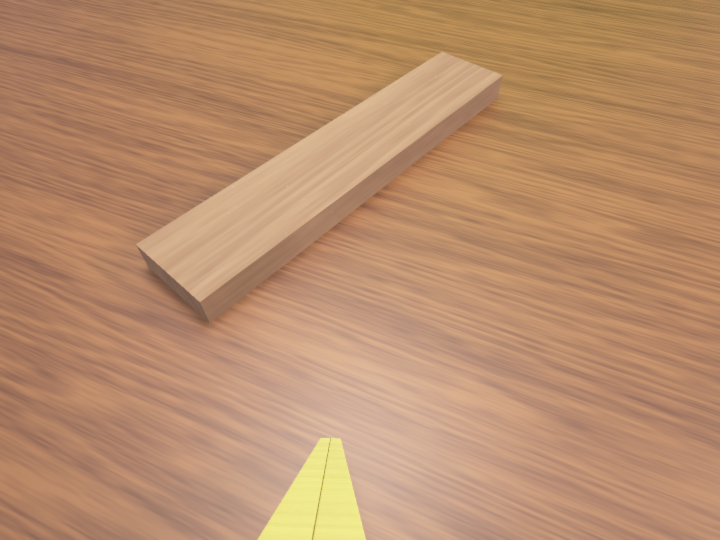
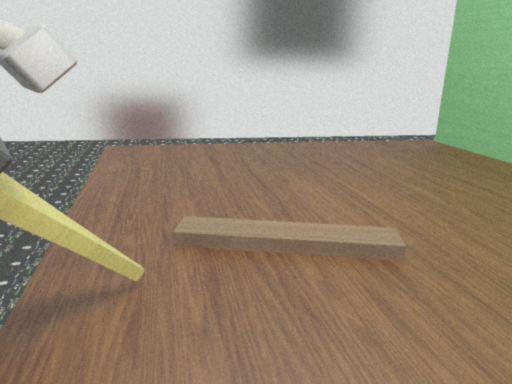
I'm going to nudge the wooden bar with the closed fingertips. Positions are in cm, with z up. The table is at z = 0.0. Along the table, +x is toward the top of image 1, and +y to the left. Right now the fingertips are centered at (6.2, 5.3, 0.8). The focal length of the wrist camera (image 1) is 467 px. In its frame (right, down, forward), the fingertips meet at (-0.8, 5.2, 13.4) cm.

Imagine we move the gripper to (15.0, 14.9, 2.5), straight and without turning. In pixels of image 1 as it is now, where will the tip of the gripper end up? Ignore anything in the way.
(84, 198)

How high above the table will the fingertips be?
2.5 cm

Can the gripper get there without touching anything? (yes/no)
yes
